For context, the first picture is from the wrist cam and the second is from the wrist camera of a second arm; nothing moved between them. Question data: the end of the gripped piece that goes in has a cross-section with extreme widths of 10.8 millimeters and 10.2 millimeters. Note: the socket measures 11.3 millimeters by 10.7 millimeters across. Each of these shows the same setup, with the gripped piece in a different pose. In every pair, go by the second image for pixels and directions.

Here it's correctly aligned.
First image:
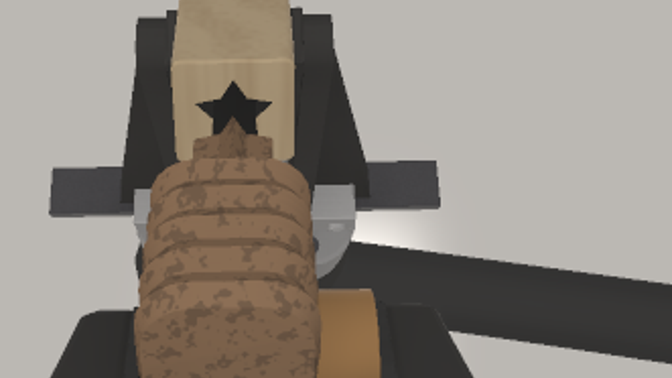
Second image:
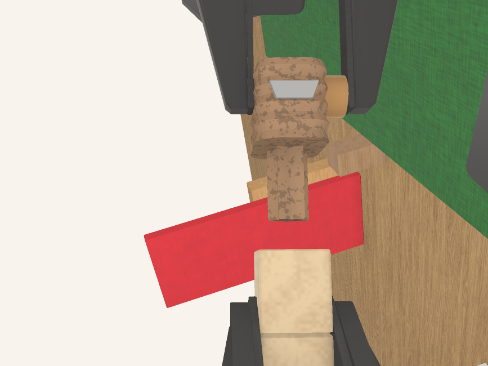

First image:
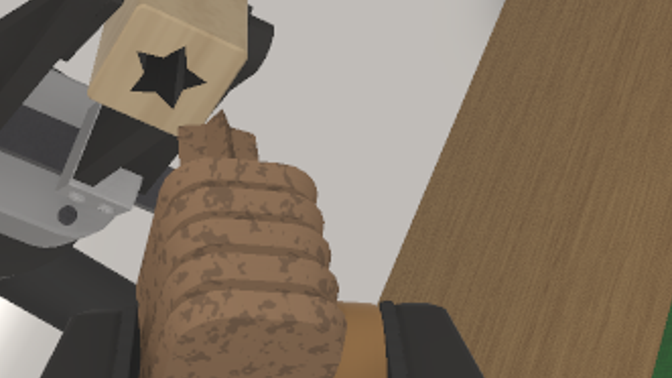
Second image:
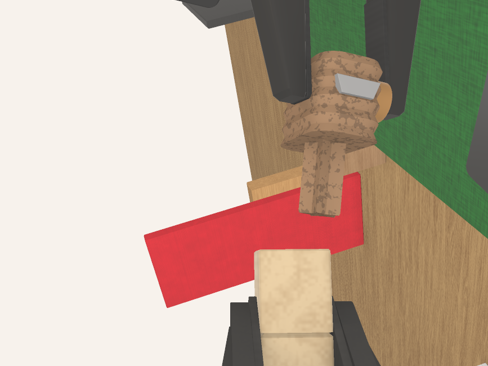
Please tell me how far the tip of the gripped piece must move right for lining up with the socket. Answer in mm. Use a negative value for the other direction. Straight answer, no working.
-7.9
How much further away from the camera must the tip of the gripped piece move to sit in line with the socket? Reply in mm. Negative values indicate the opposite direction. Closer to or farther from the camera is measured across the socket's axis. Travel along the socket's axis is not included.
-1.2
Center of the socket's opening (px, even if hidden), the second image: (290, 250)
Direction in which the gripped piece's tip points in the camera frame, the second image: [-0.11, 0.99, -0.12]

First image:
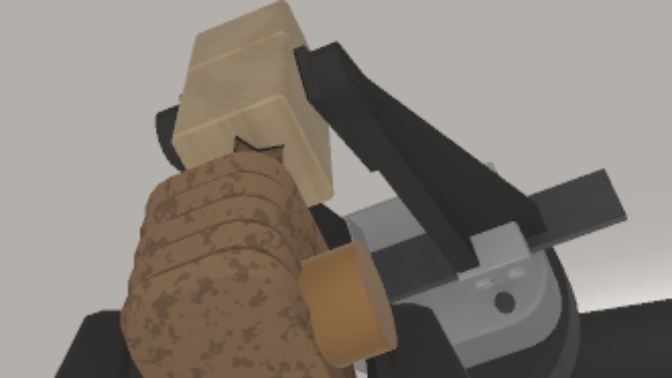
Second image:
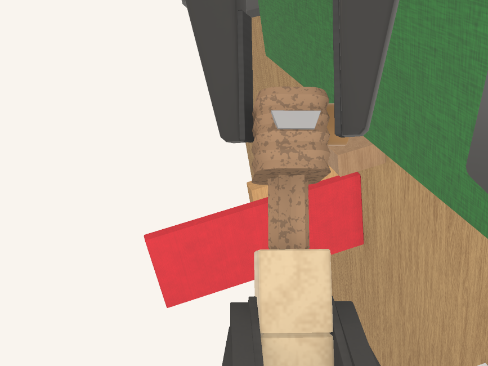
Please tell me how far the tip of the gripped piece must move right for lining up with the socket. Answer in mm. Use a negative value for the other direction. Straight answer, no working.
0.1
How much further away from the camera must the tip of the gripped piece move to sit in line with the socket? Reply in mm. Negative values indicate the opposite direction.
0.1
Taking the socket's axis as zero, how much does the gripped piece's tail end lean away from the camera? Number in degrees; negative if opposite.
0.1
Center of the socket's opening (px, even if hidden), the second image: (290, 250)
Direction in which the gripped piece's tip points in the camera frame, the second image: [0.00, 0.99, -0.12]

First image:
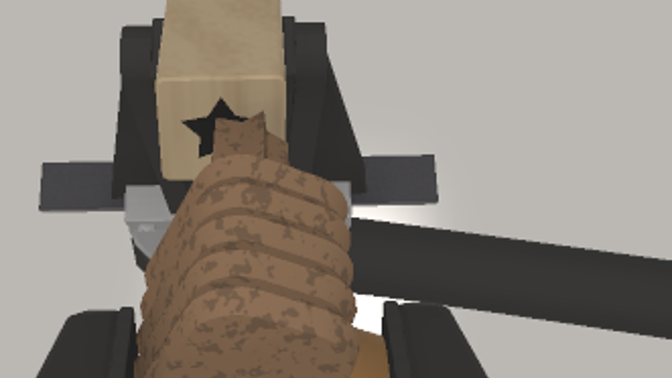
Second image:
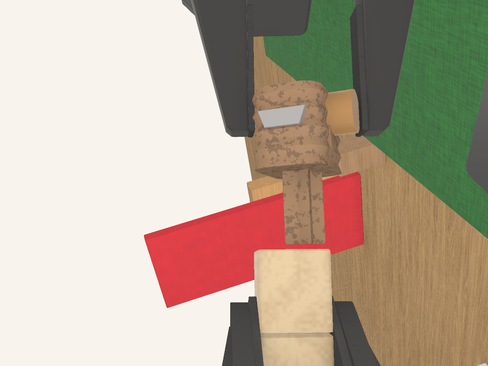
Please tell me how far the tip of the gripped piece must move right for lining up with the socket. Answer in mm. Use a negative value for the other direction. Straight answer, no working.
-3.4
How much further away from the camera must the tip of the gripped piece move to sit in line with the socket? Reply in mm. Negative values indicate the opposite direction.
-0.4
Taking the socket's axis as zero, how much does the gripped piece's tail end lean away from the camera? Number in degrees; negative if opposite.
-1.7
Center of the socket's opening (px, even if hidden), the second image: (290, 250)
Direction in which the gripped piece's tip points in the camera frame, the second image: [0.03, 0.99, -0.10]

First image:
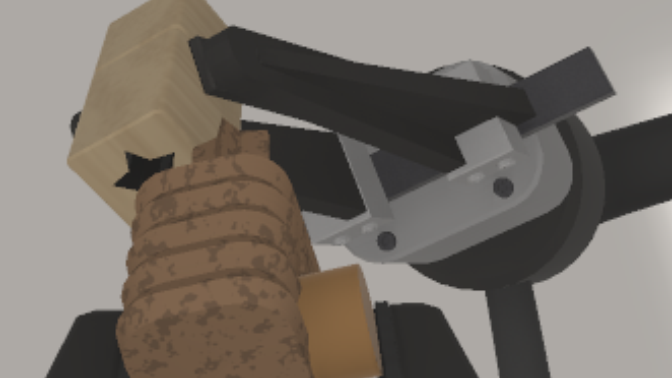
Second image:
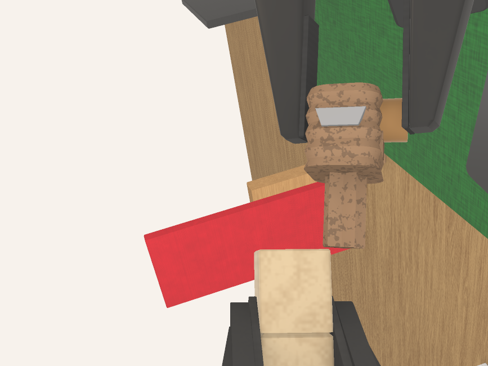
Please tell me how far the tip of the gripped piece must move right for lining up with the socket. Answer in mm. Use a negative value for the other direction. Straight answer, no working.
-13.4
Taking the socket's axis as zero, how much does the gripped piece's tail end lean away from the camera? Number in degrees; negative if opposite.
1.0
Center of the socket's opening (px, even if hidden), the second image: (290, 250)
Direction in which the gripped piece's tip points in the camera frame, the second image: [-0.06, 0.99, -0.13]
